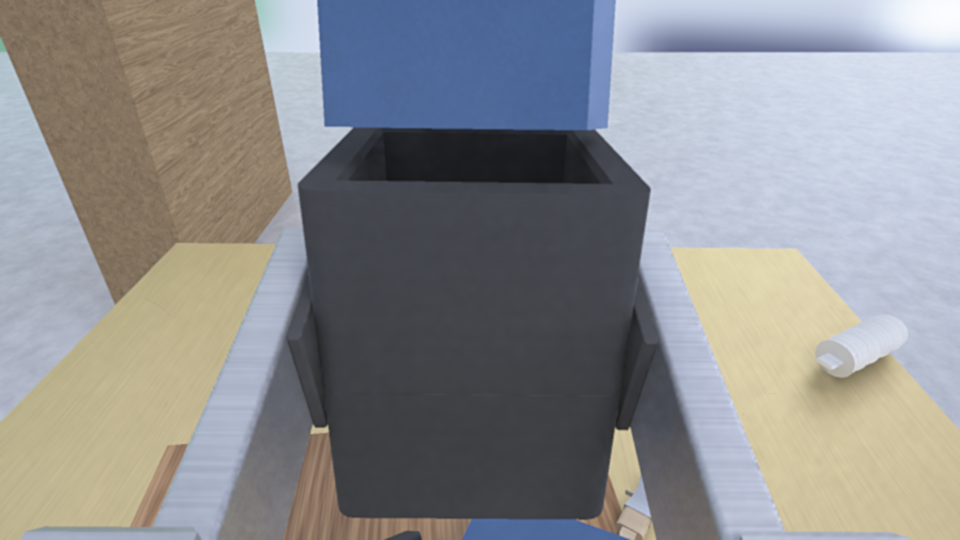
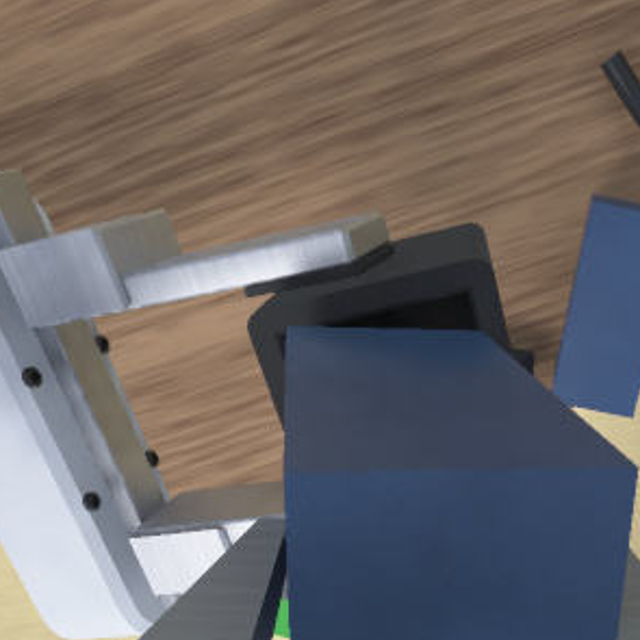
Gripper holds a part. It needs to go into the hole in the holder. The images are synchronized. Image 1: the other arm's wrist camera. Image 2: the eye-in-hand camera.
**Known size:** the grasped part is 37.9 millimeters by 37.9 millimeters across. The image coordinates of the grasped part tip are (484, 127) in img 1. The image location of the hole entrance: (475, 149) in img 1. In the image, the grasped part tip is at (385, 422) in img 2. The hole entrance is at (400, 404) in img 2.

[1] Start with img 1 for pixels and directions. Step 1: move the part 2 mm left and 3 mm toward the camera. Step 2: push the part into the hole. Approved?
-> No. That move goes the wrong way. Swing the part's tail end 10.6° toward the camera, pivoting on its tip. Twist it 16.7° counterclockwise, as seen from its tail end. Move the part 2 mm left and 3 mm away from the camera. Then push it straight in.
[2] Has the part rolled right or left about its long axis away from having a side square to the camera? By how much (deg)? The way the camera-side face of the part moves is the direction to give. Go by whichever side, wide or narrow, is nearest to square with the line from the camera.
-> left, 15.8°
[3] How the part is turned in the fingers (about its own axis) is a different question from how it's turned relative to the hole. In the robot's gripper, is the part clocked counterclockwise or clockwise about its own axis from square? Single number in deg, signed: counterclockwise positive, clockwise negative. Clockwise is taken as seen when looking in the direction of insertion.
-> 0.3
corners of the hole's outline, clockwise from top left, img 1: (383, 127), (567, 129), (605, 182), (343, 178)
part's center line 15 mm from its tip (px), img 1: (485, 31)
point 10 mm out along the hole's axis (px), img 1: (475, 91)
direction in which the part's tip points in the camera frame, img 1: [-0.01, 0.97, 0.25]
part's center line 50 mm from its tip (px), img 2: (418, 511)
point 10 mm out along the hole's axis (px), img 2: (397, 420)
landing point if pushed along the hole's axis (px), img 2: (387, 415)
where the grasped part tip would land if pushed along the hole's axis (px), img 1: (484, 154)
